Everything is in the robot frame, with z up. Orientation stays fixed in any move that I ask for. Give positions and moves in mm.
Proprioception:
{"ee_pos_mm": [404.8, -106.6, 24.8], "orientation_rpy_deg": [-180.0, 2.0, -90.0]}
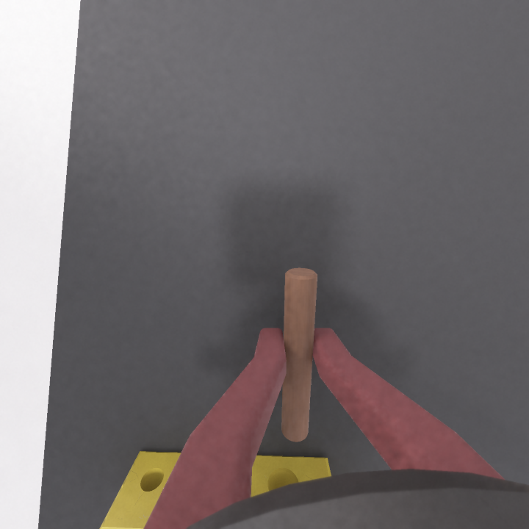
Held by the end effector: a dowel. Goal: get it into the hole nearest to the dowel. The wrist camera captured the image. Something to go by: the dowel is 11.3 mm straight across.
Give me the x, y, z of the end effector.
[404.8, -106.6, 24.8]
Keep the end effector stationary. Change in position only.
[0.0, 0.0, 0.0]
